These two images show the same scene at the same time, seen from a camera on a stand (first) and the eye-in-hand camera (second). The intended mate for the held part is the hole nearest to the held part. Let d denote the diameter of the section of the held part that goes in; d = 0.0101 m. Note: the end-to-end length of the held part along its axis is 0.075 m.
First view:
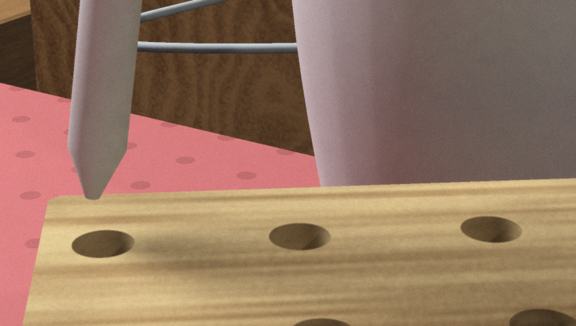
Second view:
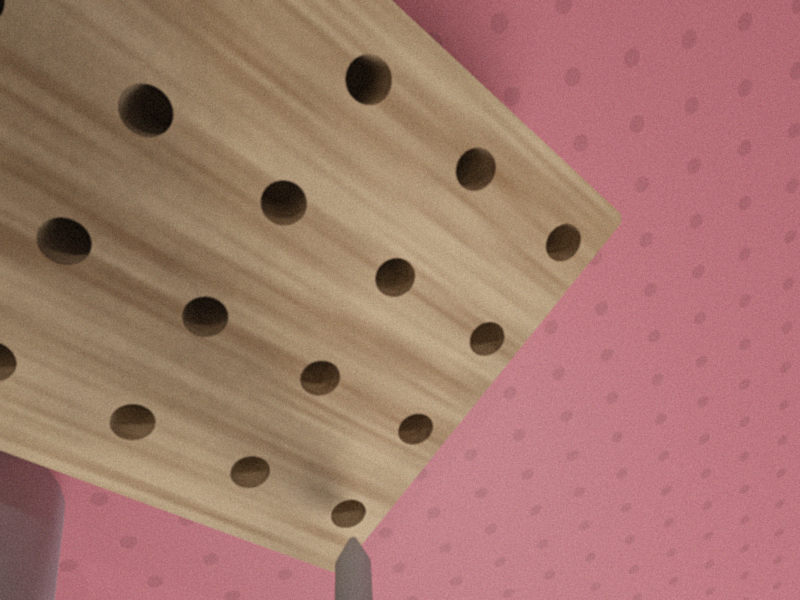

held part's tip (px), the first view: [92, 197]
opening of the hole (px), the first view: [103, 243]
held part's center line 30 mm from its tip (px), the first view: [108, 27]
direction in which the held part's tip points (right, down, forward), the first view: [-0.14, 0.95, 0.30]
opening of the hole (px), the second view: [348, 514]
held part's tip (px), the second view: [352, 540]
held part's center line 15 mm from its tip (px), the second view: [353, 581]
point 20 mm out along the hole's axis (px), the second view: [360, 565]
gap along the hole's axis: 7.9 mm
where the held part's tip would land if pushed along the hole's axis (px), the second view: [348, 520]
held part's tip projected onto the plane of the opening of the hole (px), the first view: [94, 238]
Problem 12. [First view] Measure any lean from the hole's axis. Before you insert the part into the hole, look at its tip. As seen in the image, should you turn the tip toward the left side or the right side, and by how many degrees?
The right side, 8 degrees
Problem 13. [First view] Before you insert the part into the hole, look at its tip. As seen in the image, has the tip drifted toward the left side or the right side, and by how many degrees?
The left side, 8 degrees
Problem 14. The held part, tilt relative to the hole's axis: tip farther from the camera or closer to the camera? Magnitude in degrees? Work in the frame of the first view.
closer, 4 degrees
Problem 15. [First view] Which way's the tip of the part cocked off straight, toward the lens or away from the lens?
Toward
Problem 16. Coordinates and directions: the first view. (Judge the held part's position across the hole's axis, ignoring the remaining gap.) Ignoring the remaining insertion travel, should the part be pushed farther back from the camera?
No.
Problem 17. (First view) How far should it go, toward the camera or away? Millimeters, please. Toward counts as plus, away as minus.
+2.2 mm
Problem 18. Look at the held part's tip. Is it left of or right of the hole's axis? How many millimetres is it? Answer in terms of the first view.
left, 1.4 mm
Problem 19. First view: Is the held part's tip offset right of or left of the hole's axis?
left
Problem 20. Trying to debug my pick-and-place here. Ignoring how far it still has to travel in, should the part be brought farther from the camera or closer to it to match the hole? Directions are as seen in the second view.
Closer
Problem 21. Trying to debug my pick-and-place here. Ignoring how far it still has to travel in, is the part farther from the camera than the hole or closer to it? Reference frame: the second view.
Farther
